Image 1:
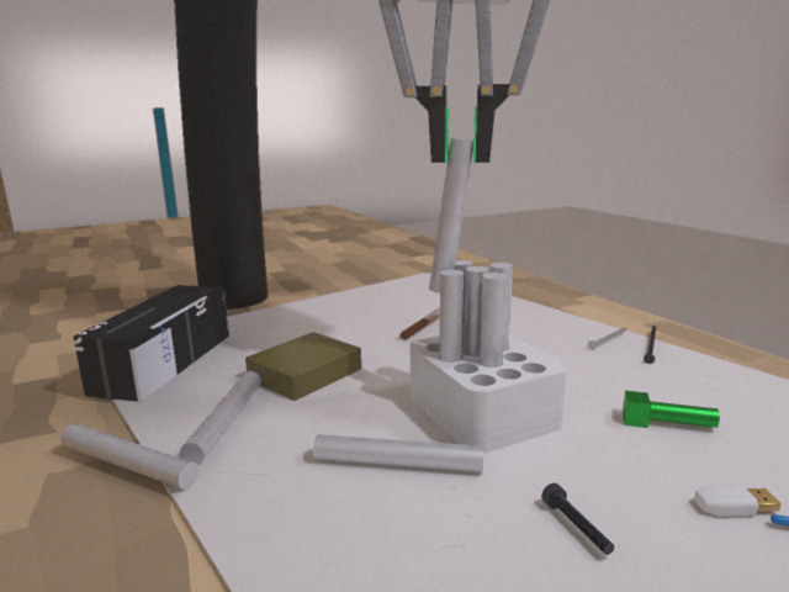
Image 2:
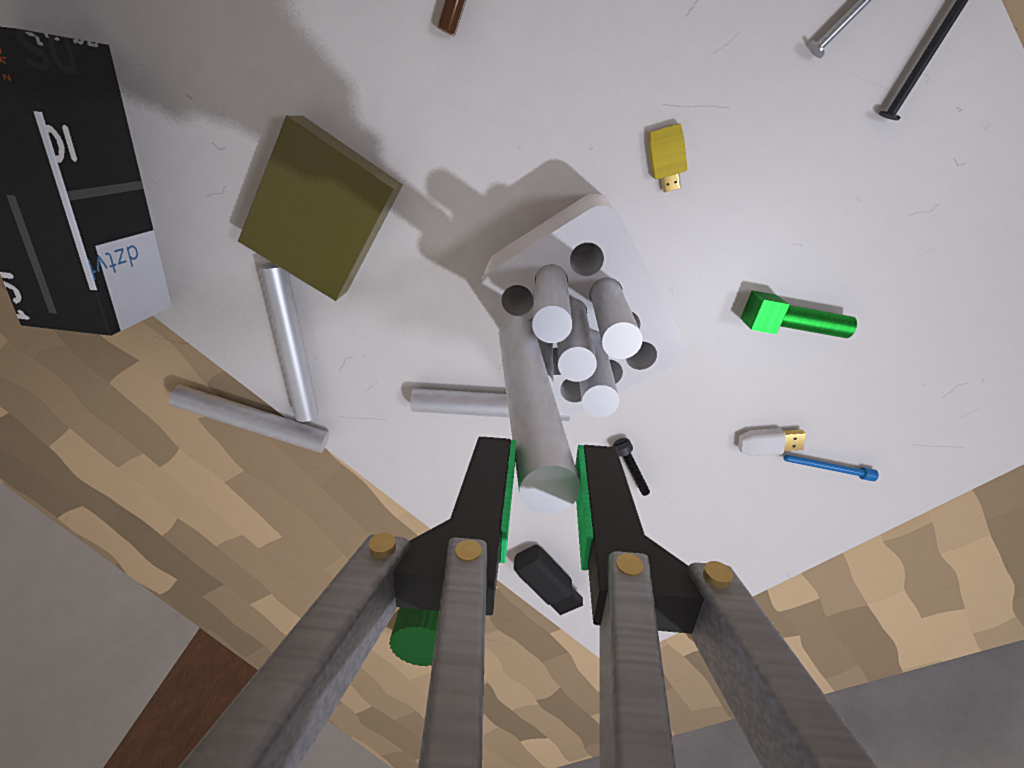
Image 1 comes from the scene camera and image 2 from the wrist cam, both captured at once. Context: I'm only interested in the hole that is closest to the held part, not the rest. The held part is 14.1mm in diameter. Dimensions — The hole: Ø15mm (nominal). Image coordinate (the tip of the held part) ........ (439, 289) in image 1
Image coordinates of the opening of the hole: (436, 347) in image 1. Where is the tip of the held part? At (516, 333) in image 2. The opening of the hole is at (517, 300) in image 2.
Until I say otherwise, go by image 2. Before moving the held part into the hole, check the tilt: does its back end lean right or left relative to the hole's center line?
Right
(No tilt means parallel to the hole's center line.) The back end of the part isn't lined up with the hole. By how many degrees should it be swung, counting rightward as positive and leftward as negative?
-8°
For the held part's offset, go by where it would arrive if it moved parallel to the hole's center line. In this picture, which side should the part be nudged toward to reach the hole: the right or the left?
It should be nudged toward the left.
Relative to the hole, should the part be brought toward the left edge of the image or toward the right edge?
It should be brought toward the left edge.
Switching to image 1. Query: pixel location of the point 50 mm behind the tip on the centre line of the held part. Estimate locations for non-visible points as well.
(451, 212)
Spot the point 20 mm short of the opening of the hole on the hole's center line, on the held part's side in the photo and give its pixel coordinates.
(436, 319)
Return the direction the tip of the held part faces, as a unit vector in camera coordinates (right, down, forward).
[-0.12, 0.94, 0.32]
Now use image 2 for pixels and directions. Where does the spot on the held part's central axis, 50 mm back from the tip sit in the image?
(529, 396)
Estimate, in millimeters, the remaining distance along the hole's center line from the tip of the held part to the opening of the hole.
39.9 mm
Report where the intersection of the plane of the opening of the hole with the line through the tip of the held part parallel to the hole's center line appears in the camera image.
(521, 300)
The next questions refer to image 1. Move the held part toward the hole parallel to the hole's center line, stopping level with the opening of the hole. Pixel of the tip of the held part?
(439, 347)
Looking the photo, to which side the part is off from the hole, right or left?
Right
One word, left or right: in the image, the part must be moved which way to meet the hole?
left
